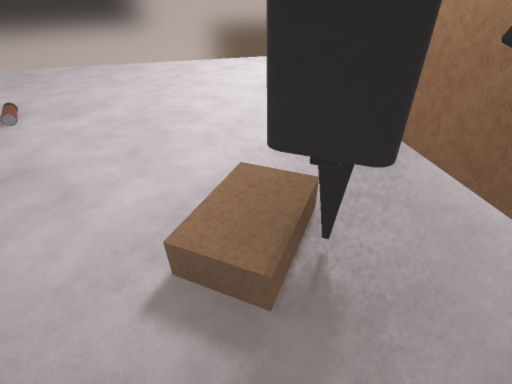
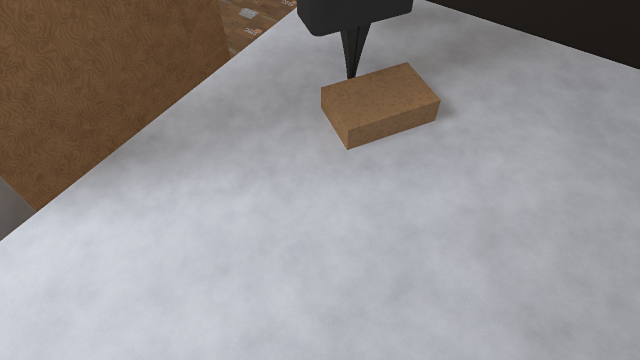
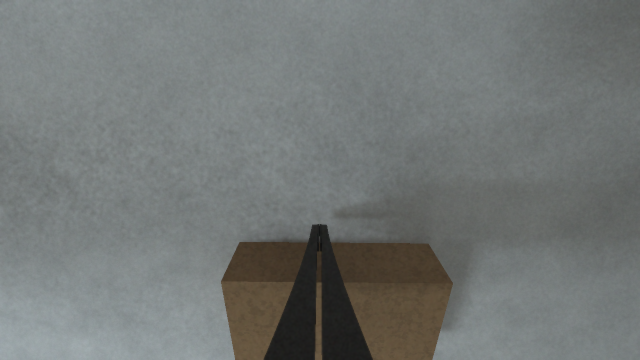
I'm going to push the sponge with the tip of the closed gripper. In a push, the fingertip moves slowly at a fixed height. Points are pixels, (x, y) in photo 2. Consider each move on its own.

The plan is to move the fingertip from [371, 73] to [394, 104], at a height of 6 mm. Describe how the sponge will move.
It slides, and turns clockwise by about 25° (seen from above).

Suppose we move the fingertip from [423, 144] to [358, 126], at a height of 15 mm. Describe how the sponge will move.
It slides, and turns clockwise by about 15° (seen from above).

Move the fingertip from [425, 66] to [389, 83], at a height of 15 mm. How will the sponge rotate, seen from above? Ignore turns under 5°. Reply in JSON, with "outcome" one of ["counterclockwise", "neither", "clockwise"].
{"outcome": "counterclockwise"}

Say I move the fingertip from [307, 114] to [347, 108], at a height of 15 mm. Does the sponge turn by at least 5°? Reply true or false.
false

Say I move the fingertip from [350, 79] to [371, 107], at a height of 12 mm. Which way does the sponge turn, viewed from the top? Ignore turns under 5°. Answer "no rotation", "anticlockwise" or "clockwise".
anticlockwise

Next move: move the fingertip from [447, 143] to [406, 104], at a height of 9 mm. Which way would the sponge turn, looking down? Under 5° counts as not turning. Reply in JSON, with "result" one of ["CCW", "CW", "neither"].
{"result": "CCW"}

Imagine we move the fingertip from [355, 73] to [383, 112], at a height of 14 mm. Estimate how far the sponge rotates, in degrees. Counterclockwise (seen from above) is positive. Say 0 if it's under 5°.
0

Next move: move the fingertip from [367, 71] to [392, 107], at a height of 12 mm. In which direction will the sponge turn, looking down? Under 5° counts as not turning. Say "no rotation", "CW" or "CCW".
CW

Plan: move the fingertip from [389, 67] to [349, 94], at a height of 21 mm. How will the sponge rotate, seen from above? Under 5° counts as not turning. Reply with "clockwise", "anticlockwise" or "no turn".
anticlockwise

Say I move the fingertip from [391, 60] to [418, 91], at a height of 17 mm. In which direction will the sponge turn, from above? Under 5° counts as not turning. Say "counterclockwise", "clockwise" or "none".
clockwise
